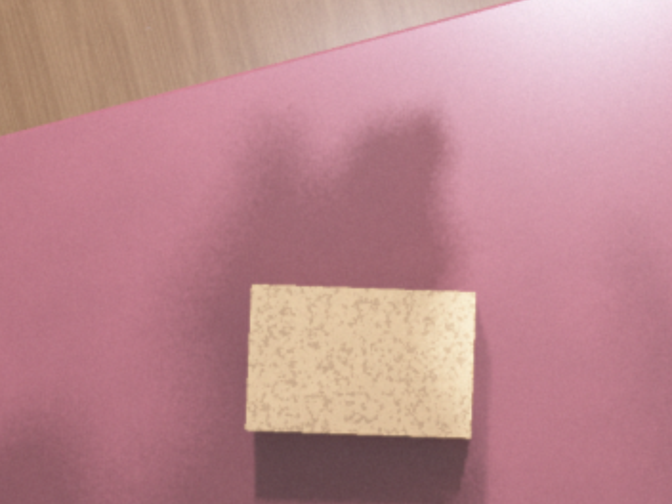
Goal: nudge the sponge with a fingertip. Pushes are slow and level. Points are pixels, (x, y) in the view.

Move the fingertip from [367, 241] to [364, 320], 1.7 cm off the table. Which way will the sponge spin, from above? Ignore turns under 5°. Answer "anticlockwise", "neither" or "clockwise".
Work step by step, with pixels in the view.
In the view, it goes mostly down.
The center of mass is at [362, 362].
The push's line passes through the center of mass.
Pushing down, through the center of mass, slides it with almost no turn.
Answer: neither
